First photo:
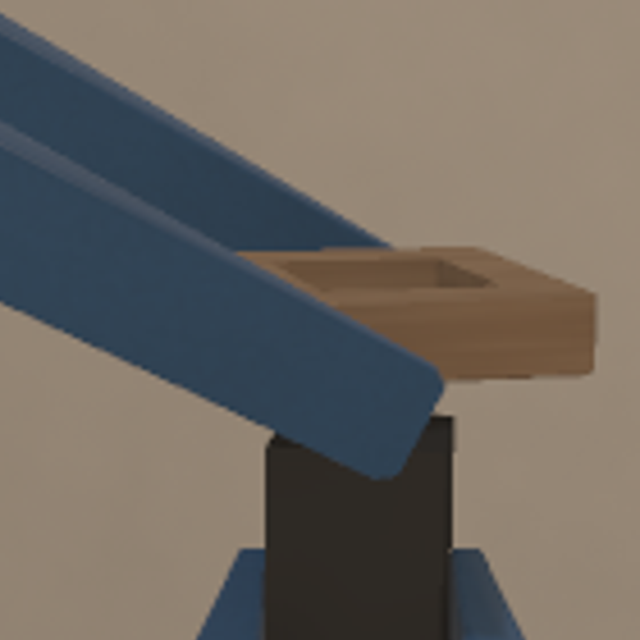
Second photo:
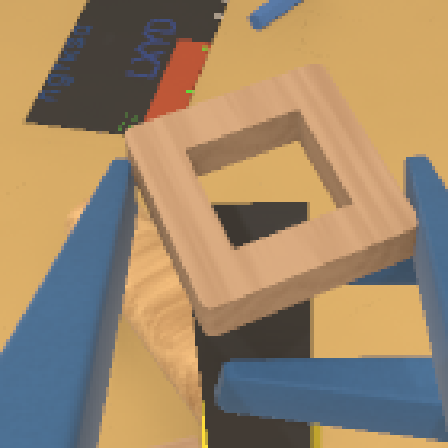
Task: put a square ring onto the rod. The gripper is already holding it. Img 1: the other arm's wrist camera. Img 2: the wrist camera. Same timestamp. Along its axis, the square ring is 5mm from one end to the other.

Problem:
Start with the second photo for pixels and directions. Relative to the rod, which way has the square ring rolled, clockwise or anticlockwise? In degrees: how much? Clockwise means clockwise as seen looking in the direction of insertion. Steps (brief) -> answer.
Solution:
Across its leading end, its midline runs from [163, 246] to [367, 169]
Matched to the rod, that would run from [156, 208] to [379, 205]
So it's rolled about 24° anticlockwise
So: anticlockwise, 24°
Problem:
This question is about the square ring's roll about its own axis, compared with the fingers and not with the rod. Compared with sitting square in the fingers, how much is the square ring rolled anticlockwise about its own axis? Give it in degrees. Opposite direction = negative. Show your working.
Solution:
Across its leading end, its midline runs from [163, 246] to [367, 169]
Square in the fingers, that would run from [156, 208] to [379, 205]
So it's rolled about 24° anticlockwise
So: 24
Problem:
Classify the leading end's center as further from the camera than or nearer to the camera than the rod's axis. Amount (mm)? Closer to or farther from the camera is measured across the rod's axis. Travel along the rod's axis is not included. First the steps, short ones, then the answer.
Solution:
The second photo: leading end at [267, 207], rod at [251, 251]
The first photo: leading end at [381, 349], rod at [363, 430]
Let g be the gap along the axis, d the offset away from the second photo's camera, and s the offset to the right in the second photo
s ≈ 2.0 mm
In the second photo it looks 4.4 mm out along the axis: 0.54 g + 0.84 d - 0.01 s = 4.4
In the first photo it looks 5.8 mm out along the axis: 0.98 g - 0.01 d - 0.22 s = 5.8
Solving: g = 6.4 mm, d = 1.2 mm
So: further, 1.2 mm
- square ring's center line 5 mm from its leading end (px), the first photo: [382, 280]
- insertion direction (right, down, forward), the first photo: [-0.02, 1.00, 0.10]
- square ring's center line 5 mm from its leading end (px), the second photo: [267, 178]
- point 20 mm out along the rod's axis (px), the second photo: [245, 138]
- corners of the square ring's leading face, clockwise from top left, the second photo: [125, 161], [320, 91], [419, 255], [206, 341]
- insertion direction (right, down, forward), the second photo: [0.03, 0.73, 0.68]
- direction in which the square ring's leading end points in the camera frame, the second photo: [0.02, 0.73, 0.68]
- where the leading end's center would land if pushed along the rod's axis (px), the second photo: [269, 240]
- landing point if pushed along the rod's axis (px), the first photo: [379, 436]
